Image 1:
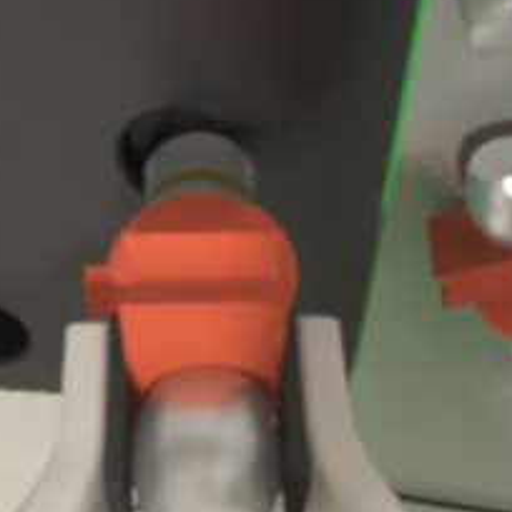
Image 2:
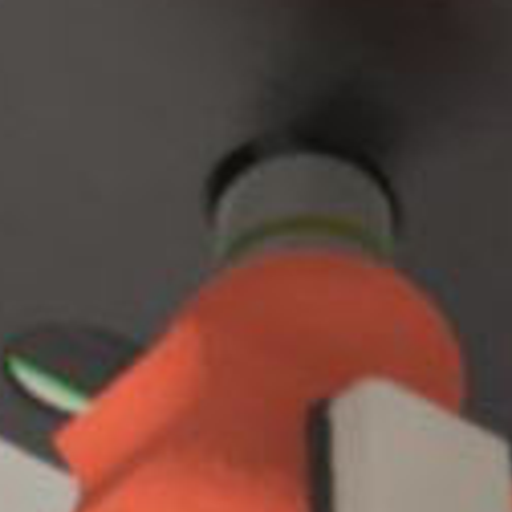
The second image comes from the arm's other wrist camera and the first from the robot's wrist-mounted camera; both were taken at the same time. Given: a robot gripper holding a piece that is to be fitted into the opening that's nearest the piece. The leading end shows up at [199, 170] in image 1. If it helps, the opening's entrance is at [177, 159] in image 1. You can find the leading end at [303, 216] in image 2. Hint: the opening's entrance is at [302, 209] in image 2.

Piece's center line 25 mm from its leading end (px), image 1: [202, 290]
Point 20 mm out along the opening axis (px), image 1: [163, 240]
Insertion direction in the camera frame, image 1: [0.06, -0.75, 0.66]
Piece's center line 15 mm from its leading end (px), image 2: [307, 328]
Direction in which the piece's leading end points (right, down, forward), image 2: [-0.04, -0.81, 0.59]
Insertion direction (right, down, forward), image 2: [0.10, -0.81, 0.57]
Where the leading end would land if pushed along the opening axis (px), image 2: [309, 176]
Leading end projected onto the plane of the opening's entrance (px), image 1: [202, 149]
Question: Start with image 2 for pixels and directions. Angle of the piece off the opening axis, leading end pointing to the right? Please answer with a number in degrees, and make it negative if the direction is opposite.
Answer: -8
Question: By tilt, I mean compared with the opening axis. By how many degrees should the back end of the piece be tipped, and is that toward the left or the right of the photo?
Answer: 8°, toward the left.
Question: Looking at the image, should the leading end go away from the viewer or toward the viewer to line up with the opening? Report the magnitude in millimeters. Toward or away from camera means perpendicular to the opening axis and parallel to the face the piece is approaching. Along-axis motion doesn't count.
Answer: 5.0 mm away
